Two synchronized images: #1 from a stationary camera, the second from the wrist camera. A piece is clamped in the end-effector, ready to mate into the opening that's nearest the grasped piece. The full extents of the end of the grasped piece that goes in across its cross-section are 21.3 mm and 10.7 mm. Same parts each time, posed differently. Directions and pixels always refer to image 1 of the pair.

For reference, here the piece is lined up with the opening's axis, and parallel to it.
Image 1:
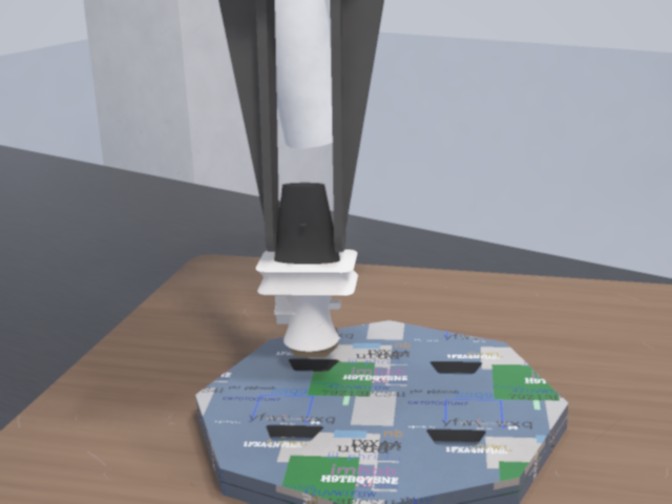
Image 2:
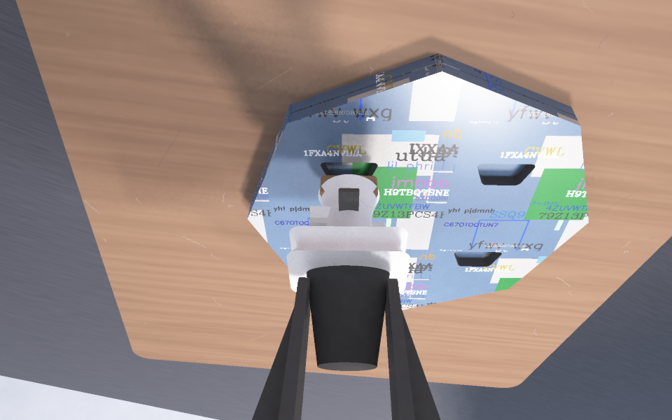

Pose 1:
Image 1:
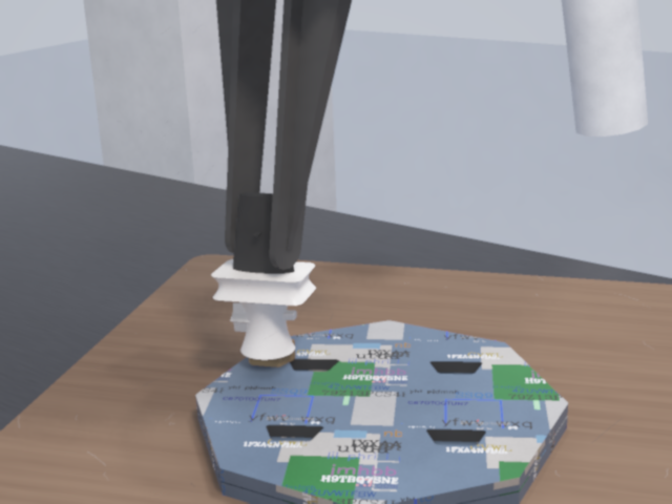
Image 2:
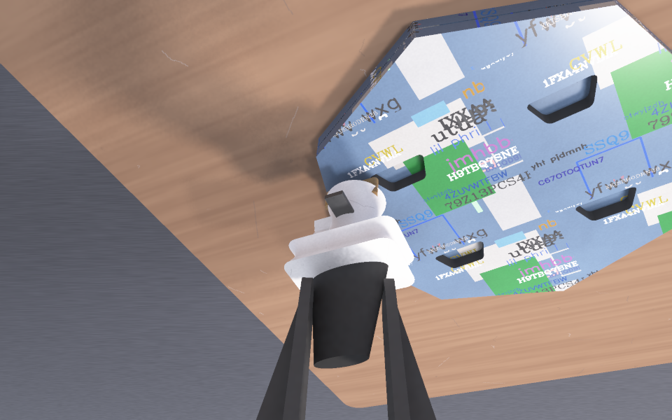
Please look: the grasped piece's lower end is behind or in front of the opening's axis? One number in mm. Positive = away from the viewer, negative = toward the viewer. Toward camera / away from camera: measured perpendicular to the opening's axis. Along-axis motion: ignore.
+5.0
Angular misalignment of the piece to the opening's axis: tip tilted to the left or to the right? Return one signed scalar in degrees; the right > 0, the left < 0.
-1
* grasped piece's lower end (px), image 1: (268, 361)
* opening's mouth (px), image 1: (312, 365)
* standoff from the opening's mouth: 0.5 mm

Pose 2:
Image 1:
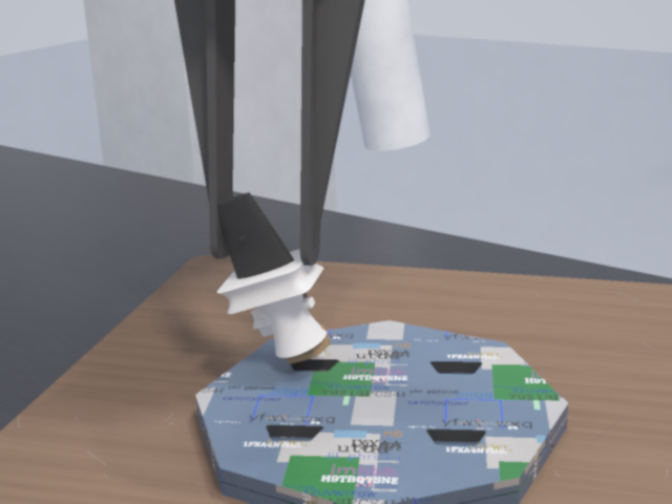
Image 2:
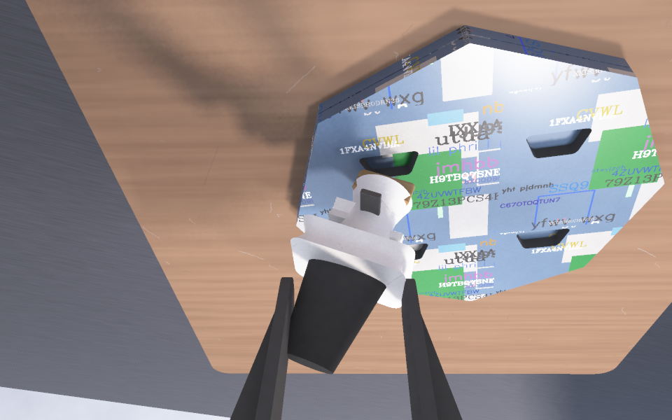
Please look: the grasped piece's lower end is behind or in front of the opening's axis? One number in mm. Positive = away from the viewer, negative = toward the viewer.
-3.1
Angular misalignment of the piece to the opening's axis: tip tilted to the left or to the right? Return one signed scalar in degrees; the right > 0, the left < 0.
+21
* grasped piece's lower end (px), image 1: (306, 354)
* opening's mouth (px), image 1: (312, 365)
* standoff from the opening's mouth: 6.7 mm

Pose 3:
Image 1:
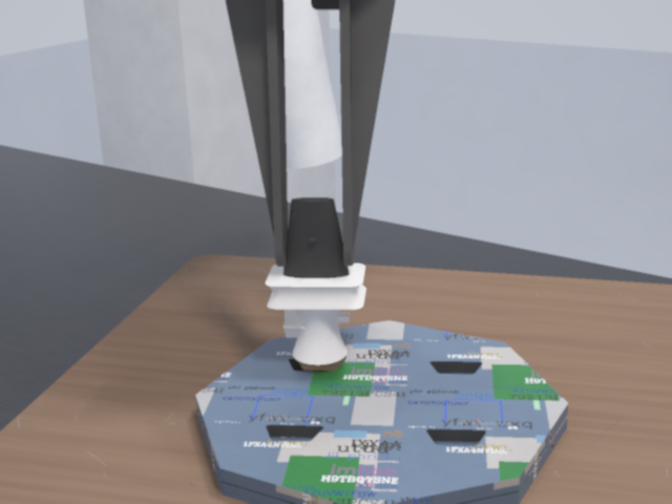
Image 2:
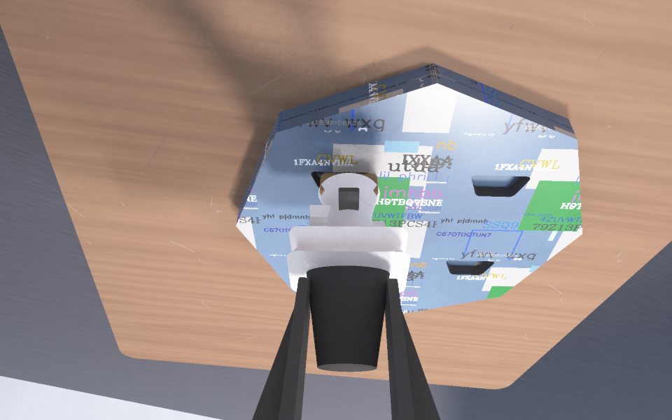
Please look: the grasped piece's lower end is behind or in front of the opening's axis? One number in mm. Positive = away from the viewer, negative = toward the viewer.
-0.4
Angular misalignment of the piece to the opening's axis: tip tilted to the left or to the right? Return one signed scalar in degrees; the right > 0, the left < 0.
0
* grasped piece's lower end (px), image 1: (320, 364)
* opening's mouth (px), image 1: (312, 365)
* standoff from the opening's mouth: 0.2 mm
